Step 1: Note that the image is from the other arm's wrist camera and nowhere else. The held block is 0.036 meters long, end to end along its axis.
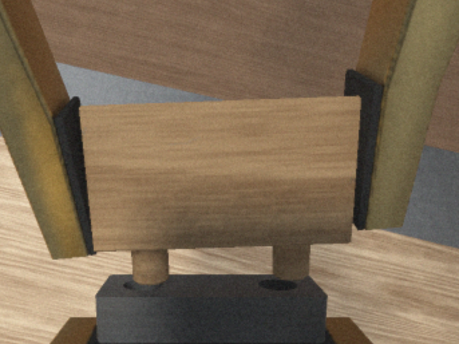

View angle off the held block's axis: 70°
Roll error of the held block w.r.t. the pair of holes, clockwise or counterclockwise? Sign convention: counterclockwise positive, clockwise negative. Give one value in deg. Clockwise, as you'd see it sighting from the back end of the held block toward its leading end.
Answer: 0
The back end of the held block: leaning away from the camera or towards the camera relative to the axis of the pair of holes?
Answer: Towards
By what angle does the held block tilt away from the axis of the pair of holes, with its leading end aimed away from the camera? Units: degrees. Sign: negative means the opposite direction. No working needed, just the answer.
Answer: 5
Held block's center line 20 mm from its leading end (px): [219, 185]
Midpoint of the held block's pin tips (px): [220, 277]
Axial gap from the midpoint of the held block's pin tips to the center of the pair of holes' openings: 2.4 mm
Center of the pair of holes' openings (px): [210, 284]
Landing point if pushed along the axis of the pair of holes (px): [220, 288]
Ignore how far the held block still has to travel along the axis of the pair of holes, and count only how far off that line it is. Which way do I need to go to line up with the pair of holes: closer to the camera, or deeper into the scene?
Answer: Deeper into the scene.
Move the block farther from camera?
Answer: Yes
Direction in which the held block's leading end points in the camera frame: [0.03, 0.96, 0.29]
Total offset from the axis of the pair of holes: 3.5 mm
